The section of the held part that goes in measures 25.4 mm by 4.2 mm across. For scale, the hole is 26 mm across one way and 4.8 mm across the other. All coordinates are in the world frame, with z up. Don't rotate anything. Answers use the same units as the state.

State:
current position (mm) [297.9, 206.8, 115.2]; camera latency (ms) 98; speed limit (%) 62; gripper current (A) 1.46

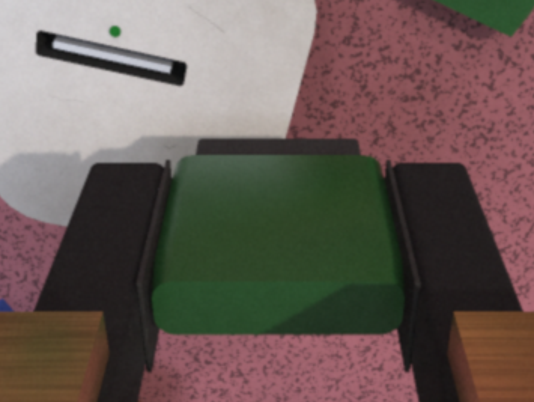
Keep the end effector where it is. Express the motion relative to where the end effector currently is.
[0.0, 0.0, 0.0]
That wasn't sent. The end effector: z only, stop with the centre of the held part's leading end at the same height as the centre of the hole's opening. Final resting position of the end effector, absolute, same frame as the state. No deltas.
[297.9, 206.8, 97.2]
